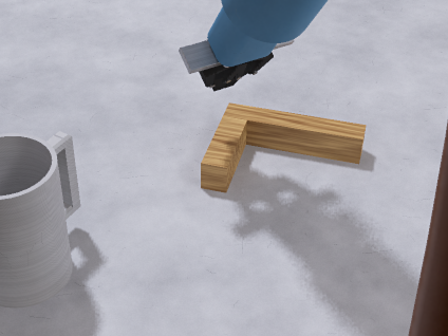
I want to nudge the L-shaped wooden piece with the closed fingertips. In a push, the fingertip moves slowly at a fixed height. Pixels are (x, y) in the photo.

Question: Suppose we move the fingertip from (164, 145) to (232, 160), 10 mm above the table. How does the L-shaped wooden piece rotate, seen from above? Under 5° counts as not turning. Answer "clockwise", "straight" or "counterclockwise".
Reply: counterclockwise
